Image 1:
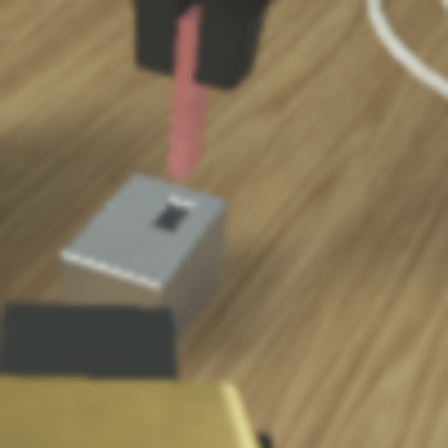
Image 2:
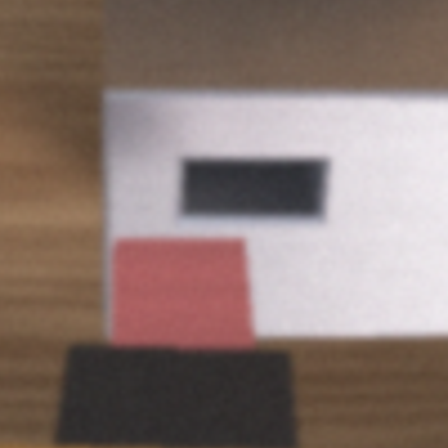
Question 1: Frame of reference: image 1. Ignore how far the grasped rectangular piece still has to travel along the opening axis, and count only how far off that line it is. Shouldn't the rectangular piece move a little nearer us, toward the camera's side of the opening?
Yes
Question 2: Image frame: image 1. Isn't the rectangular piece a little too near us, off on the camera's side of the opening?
No
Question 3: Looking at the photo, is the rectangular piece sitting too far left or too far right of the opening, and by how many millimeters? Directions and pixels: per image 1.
Too far right, 2.3 mm
